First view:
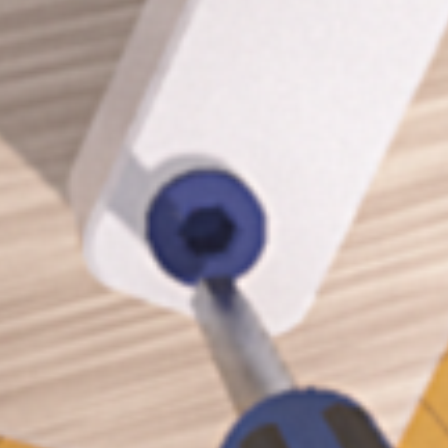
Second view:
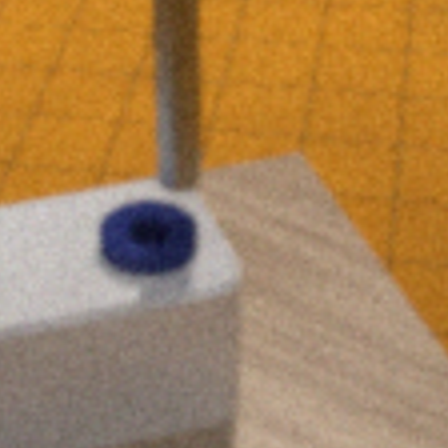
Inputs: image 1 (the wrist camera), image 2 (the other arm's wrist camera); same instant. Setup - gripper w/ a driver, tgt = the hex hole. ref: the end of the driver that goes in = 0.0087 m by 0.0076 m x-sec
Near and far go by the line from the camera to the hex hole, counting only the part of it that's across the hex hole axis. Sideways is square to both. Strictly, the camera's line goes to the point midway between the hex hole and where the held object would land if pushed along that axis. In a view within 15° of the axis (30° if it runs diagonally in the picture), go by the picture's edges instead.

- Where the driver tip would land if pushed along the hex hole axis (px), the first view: (209, 282)
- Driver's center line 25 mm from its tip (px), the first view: (245, 355)
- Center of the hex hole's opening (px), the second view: (148, 229)
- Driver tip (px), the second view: (180, 182)
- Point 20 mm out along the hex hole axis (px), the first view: (232, 275)
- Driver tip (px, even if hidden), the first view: (216, 297)
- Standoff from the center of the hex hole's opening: 7 mm
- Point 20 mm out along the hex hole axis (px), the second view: (146, 144)
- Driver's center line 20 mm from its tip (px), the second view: (178, 97)
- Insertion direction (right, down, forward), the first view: [-0.34, -0.33, 0.88]
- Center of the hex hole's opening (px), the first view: (209, 232)
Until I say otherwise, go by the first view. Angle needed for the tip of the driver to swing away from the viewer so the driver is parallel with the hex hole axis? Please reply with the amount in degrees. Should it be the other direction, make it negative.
-2
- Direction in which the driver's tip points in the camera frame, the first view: [-0.33, -0.30, 0.90]
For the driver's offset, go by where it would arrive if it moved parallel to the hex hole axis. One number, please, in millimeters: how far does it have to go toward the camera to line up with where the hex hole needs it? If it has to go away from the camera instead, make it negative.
+8 mm
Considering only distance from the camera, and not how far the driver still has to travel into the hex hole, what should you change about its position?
Move it closer to the camera
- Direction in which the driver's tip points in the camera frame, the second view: [0.10, 0.81, 0.58]
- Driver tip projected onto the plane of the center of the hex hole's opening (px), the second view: (180, 212)
